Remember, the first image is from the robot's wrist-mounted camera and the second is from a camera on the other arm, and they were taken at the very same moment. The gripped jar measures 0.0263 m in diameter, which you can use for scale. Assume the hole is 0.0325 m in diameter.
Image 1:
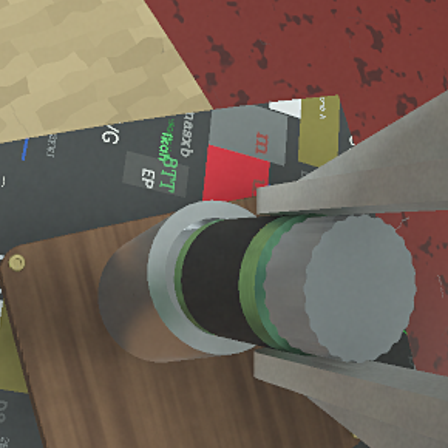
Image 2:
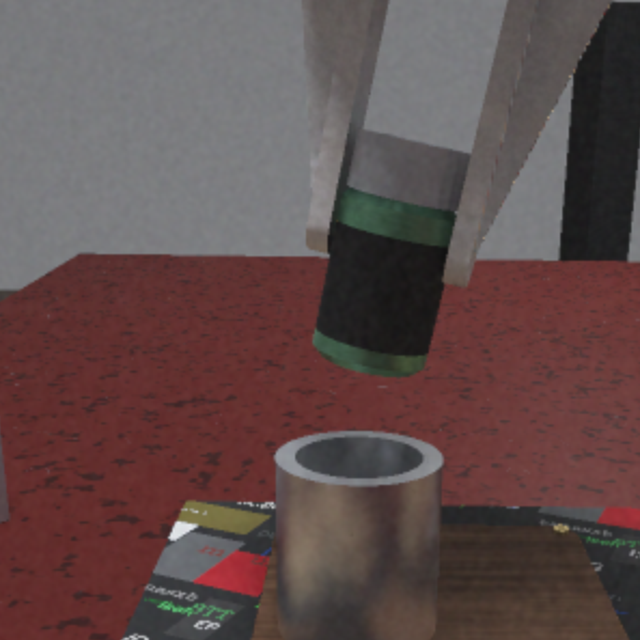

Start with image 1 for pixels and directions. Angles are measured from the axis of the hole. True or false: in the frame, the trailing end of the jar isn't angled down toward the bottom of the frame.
False

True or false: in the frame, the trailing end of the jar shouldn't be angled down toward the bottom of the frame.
True

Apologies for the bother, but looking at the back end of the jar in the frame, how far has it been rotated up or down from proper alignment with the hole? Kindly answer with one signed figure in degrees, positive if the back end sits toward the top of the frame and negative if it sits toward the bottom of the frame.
-11°

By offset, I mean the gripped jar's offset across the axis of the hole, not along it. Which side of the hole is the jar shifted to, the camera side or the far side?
The camera side, 14.0 mm.

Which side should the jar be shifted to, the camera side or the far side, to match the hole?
The far side, 14.0 mm.

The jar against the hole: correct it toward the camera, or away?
away
